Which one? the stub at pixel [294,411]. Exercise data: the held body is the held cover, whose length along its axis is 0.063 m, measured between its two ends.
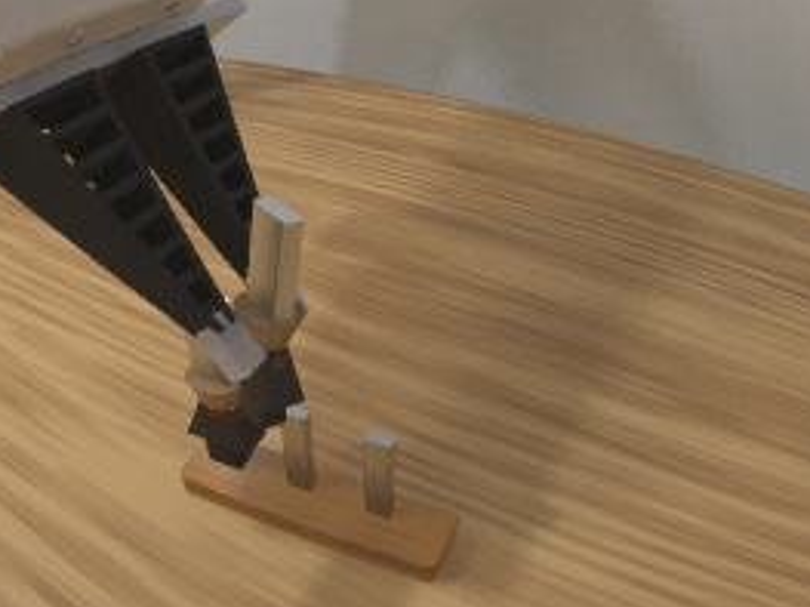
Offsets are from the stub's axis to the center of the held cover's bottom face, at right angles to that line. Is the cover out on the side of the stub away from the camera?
No
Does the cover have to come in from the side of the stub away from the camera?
No
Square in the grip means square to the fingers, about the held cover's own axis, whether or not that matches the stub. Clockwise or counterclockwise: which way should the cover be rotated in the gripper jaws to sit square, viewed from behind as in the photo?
Counterclockwise
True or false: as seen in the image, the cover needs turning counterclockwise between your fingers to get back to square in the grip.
True
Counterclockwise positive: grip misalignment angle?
-26.9°
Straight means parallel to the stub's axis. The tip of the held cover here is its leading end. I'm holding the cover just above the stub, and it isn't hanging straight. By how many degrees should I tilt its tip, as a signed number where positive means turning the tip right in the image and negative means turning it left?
8.7°
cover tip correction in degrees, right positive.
8.7
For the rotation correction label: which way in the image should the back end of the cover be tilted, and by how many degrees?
Left, 8.7°
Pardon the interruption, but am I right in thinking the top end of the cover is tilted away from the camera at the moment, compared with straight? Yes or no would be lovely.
Yes
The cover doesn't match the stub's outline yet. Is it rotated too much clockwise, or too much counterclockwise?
It's rotated too much clockwise.
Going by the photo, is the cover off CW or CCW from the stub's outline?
It's off 26.6° CW.
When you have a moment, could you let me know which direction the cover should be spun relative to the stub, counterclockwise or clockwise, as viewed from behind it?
Counterclockwise
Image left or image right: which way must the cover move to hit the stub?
Image right
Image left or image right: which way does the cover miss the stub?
Image left
